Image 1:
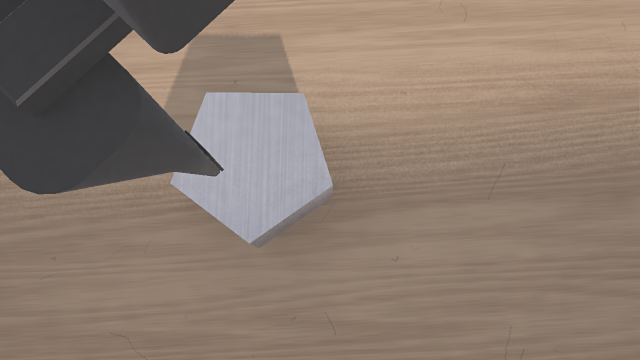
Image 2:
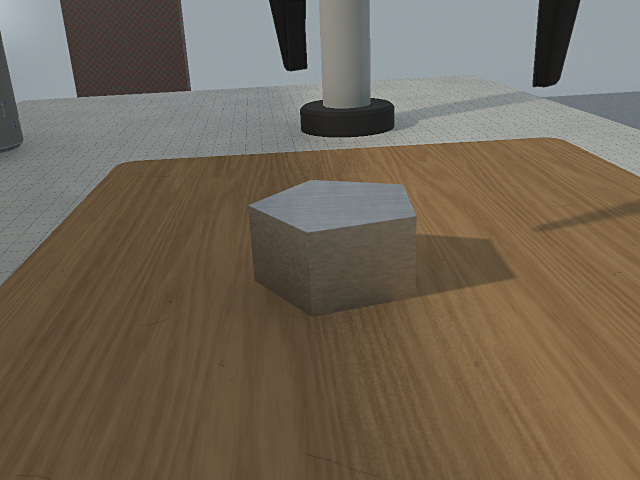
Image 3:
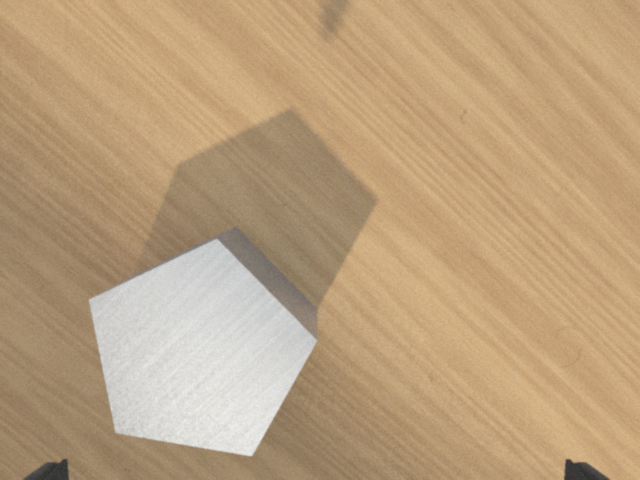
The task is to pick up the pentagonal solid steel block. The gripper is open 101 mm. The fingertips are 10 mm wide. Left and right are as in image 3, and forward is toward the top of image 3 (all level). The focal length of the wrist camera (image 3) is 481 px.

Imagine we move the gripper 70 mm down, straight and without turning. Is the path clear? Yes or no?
No

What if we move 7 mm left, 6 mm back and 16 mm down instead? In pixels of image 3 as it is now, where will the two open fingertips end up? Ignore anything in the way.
(77, 460) and (501, 460)

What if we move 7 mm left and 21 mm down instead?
(86, 427) and (494, 427)
